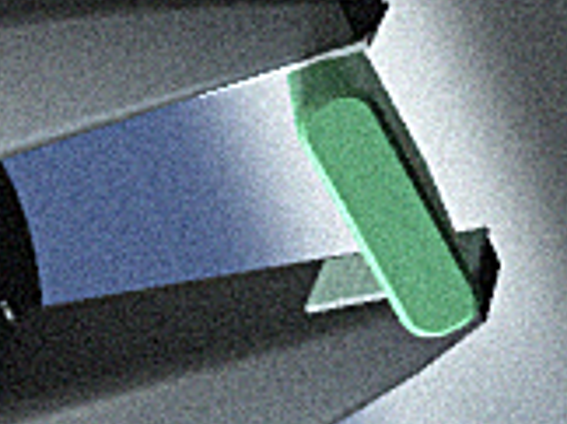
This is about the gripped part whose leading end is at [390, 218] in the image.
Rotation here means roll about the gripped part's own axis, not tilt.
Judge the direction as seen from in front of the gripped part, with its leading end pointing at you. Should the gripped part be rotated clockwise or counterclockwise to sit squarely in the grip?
Clockwise
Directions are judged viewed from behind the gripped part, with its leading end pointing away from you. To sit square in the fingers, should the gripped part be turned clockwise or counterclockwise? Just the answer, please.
Counterclockwise
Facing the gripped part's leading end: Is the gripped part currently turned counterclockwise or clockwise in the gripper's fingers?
Counterclockwise
